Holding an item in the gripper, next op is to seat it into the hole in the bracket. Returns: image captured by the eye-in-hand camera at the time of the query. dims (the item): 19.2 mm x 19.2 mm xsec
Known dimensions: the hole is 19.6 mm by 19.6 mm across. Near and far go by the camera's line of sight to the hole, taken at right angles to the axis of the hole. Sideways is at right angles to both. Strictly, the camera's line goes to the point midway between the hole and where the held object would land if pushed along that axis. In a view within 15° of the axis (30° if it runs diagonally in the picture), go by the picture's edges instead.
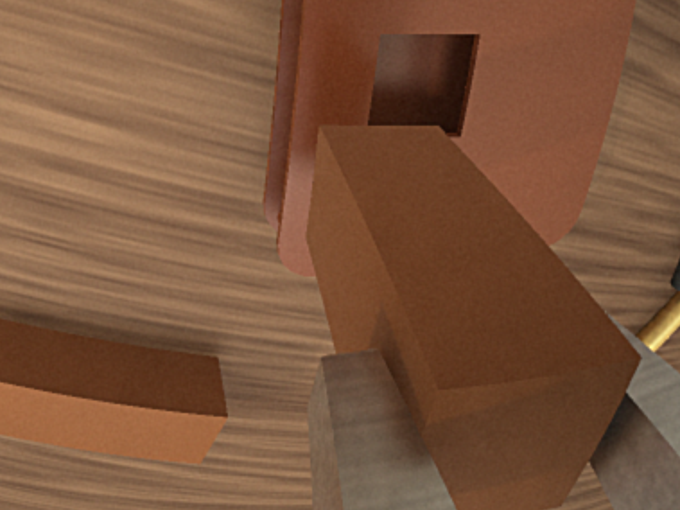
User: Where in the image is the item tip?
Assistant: (372, 183)
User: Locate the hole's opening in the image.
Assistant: (423, 88)
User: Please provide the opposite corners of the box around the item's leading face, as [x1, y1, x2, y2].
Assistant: [305, 124, 438, 237]
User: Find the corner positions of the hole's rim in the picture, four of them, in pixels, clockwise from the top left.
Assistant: (380, 34), (480, 34), (460, 136), (364, 142)
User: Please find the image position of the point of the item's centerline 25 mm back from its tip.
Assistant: (418, 270)
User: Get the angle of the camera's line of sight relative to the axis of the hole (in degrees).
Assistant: 35 degrees
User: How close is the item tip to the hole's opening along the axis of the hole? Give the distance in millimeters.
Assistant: 13 mm
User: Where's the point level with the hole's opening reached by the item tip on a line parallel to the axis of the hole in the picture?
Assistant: (346, 145)
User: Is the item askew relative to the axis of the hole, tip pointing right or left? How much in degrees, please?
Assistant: Right, 1 degree
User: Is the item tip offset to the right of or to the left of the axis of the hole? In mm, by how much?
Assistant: Left, 17 mm
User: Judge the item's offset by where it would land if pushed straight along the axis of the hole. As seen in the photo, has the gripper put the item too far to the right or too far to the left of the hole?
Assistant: It has put it too far to the left.
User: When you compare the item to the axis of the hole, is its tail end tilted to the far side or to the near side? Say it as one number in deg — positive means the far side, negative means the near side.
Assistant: -9
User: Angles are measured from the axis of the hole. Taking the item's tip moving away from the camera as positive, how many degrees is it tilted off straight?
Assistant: 9°
